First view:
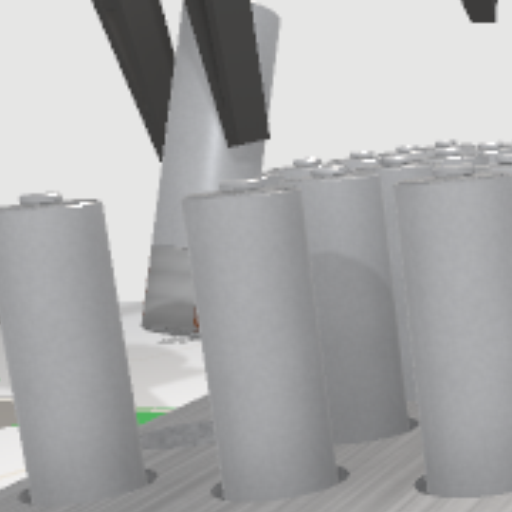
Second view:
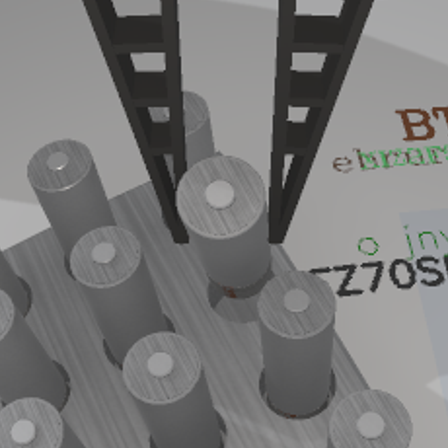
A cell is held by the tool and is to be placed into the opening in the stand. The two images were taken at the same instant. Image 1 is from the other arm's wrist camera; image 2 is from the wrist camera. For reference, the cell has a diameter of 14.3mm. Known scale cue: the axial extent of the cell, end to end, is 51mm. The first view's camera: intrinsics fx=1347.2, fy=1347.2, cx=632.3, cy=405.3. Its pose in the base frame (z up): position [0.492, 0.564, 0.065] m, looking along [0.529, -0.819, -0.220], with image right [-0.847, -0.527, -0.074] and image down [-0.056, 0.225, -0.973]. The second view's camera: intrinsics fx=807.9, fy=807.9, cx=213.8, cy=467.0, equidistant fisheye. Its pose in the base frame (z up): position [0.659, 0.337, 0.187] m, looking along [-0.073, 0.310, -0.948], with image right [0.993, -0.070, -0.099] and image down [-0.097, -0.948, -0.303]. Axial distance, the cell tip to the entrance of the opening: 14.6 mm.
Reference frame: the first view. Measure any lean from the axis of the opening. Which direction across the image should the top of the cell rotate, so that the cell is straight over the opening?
Left
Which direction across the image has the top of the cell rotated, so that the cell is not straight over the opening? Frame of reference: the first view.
Right
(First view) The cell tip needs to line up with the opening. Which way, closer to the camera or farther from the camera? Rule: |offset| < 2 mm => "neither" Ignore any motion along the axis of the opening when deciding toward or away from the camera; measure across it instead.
neither
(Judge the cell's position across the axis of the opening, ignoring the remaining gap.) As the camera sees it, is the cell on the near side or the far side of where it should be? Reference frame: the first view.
the far side
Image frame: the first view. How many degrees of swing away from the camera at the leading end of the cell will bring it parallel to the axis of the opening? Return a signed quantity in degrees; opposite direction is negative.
11
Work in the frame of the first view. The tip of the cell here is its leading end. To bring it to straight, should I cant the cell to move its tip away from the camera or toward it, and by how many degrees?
Tip away from the camera, 11°
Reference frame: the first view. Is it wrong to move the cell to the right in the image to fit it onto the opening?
Yes
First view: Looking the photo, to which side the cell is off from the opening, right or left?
Right
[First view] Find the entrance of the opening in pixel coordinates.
(190, 434)
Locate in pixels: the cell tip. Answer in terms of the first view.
(191, 335)
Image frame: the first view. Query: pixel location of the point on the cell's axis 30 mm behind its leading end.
(216, 138)
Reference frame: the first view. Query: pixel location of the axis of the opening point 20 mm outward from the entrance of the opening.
(171, 303)
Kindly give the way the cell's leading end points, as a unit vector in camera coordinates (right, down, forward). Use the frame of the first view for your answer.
[-0.11, 0.99, -0.04]
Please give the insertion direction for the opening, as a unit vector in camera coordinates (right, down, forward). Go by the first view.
[0.07, 0.97, 0.22]
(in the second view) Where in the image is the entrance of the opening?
(243, 290)
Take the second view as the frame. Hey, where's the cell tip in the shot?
(239, 267)
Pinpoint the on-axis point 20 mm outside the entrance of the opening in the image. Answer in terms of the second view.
(237, 244)
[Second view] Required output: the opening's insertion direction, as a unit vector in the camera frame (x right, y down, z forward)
[0.10, 0.30, 0.95]
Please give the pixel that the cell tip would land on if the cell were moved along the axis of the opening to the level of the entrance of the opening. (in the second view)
(243, 300)
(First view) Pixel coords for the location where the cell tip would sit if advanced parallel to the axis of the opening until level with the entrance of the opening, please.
(205, 430)
